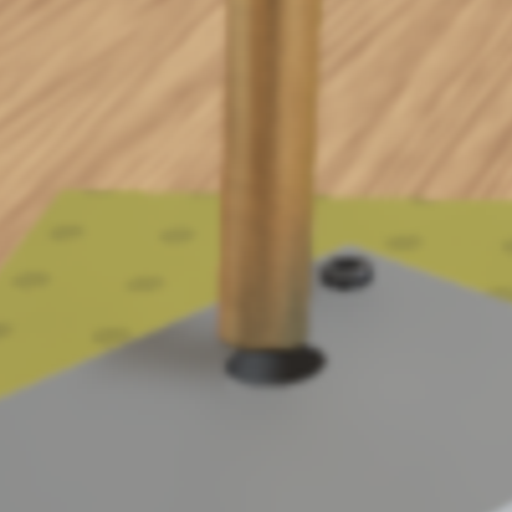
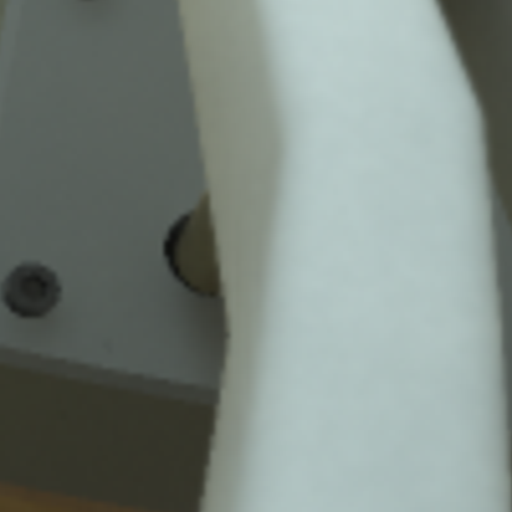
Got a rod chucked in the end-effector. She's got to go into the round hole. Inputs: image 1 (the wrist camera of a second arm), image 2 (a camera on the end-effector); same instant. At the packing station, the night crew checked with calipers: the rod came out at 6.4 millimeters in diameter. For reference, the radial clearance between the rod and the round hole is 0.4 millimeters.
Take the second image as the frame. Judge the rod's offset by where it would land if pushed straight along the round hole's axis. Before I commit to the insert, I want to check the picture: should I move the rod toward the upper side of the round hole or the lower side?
Move it toward the upper side in the picture.

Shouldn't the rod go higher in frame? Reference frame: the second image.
Yes

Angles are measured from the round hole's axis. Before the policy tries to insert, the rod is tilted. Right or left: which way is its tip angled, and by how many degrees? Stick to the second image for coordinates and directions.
Right, 9.4 degrees

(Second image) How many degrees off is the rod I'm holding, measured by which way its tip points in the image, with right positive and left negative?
9.4°

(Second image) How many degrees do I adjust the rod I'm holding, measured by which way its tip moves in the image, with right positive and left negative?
-9.4°
